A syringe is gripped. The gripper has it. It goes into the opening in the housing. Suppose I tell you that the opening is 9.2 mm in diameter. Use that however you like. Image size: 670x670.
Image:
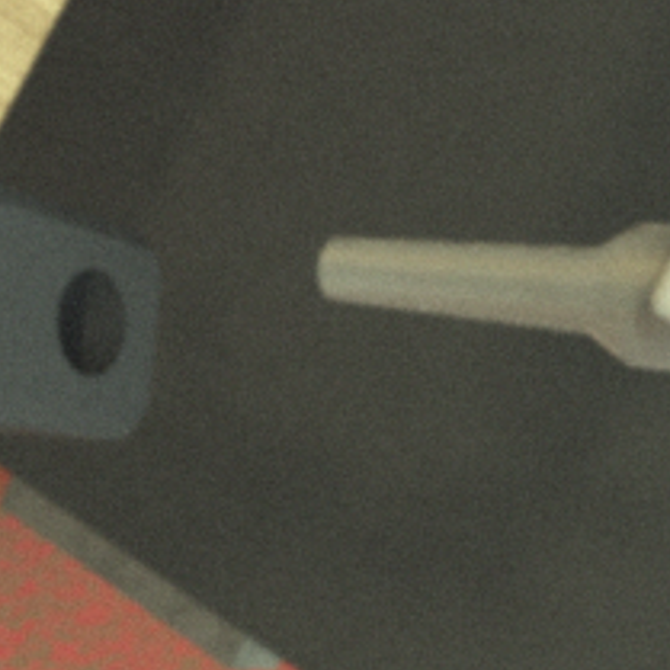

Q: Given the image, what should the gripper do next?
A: Tilt the syringe's tail end 5° toward the top of the picture and 2° further from the camera, pivoting on its leading end. Shift the syringe 4.2 mm toward the bottom of the picture. Then push it straight in.
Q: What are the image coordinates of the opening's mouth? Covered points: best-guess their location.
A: [92, 322]
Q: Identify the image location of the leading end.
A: [335, 268]
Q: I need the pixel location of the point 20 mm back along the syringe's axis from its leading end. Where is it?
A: [586, 290]
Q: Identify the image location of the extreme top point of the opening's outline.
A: [92, 268]
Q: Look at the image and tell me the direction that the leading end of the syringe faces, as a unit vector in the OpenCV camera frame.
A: [-0.80, -0.09, 0.59]
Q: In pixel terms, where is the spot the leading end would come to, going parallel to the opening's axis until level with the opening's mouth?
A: [89, 273]
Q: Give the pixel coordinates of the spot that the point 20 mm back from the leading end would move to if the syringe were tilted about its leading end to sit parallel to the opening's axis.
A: [592, 263]
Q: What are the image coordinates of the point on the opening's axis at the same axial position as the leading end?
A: [338, 323]
